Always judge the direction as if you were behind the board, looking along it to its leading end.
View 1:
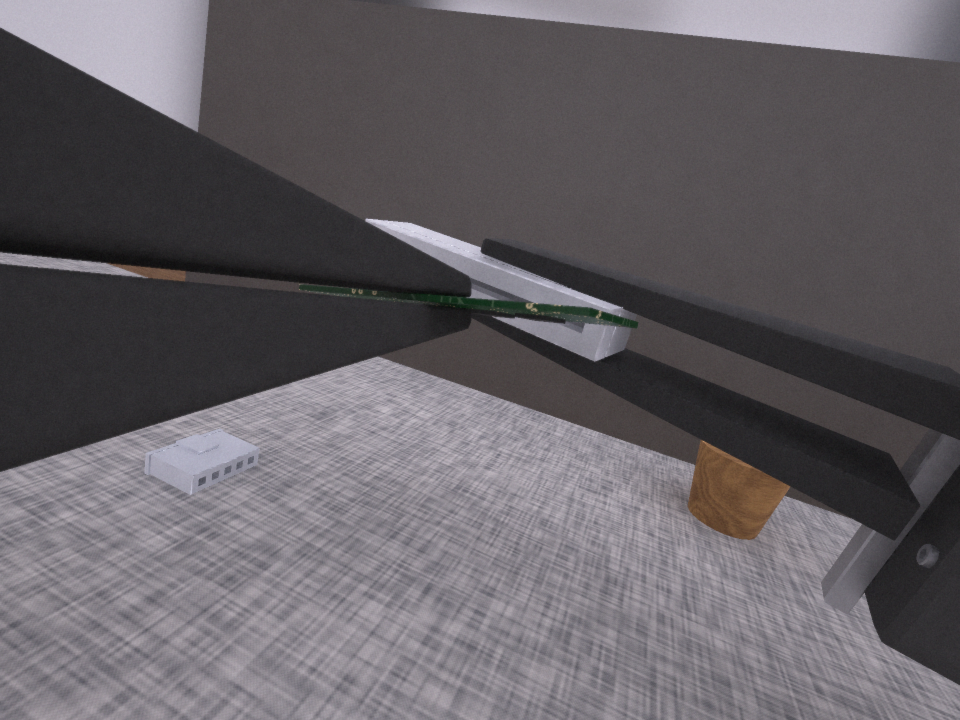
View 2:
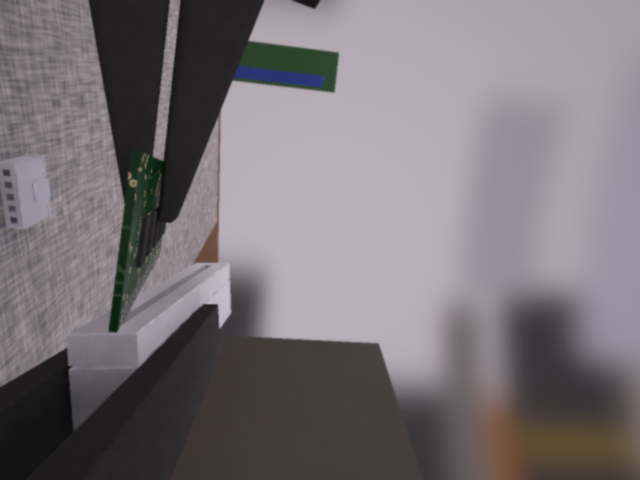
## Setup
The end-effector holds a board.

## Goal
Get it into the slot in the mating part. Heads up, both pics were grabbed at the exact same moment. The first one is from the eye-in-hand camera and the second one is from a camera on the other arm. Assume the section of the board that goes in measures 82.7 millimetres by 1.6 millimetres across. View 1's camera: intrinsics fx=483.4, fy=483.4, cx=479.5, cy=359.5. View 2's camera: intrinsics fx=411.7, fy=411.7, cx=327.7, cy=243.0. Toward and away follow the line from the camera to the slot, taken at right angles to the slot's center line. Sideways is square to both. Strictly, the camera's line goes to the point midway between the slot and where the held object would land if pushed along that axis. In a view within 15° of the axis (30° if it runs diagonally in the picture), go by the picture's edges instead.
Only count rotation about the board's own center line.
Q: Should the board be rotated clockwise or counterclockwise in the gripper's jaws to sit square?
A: Counterclockwise

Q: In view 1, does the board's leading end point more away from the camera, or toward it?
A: Away
